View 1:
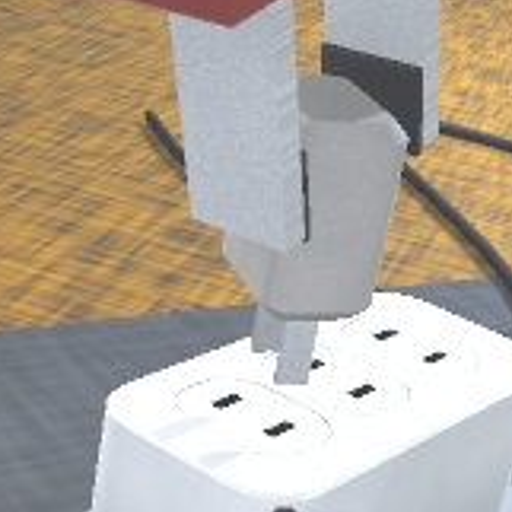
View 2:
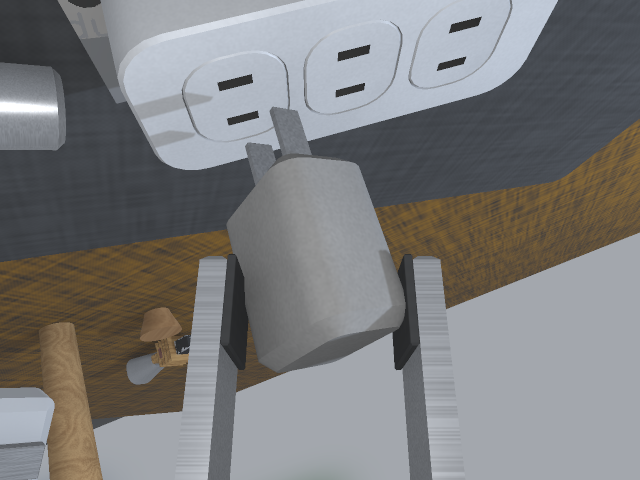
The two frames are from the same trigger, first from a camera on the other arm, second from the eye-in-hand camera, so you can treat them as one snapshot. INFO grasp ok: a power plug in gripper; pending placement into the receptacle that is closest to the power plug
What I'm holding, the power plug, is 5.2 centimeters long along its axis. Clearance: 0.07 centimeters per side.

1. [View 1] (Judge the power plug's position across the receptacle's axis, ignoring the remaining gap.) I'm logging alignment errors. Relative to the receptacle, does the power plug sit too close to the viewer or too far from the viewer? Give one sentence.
It sits too far from the viewer.
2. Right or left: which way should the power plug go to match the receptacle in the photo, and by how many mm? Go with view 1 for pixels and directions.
Left, 3 mm
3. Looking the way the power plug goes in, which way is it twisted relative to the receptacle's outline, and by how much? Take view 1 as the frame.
Clockwise, 32°
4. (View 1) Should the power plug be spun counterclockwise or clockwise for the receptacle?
Counterclockwise
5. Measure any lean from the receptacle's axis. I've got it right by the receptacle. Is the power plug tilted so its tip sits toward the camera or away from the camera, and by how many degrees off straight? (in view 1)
Tip away from the camera, 2°
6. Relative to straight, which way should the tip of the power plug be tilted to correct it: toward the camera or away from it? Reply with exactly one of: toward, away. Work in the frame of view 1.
toward
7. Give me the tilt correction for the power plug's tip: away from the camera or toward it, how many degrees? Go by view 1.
Toward the camera, 2°
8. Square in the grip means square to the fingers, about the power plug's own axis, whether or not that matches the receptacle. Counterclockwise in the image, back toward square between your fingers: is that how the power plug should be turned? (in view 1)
Yes
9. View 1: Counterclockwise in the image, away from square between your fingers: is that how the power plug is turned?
No
